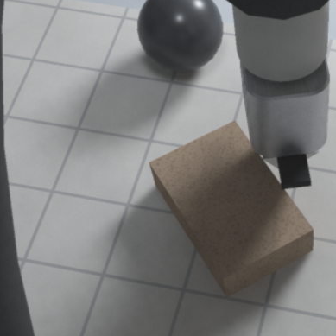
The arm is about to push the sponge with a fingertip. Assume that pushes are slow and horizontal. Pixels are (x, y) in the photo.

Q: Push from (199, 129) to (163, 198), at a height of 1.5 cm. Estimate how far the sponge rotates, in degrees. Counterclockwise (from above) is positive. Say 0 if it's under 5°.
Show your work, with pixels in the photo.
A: In the photo, it goes mostly down.
The center of mass is at (231, 206).
The push's line passes left of the center of mass.
Pushing down, left of the center of mass, turns it counterclockwise.
Answer: 29
